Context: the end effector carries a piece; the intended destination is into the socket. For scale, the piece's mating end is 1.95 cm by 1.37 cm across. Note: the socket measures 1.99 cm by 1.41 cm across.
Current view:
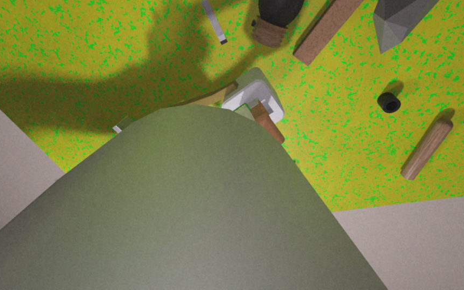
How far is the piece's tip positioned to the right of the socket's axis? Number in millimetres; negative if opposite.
-5.8

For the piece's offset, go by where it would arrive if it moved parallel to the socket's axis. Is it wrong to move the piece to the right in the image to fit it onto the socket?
No

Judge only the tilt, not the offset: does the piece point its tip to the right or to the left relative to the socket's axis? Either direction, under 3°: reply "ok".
ok

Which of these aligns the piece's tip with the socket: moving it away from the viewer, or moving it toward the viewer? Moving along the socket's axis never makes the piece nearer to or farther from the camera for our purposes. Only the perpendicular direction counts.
away

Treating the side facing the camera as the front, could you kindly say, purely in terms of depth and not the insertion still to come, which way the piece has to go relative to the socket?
Toward the back
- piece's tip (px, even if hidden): (252, 109)
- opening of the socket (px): (259, 111)
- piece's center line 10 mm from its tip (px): (252, 114)
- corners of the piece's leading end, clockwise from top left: (238, 109), (257, 97), (265, 109), (247, 121)
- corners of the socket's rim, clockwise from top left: (245, 112), (264, 98), (273, 111), (254, 124)
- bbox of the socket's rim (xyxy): [245, 98, 273, 124]
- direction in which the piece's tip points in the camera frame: [-0.01, -0.44, 0.90]
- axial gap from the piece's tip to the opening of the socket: 2.4 mm
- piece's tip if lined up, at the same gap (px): (259, 113)
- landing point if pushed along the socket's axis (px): (252, 108)
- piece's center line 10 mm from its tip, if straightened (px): (252, 114)
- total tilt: 0.0°
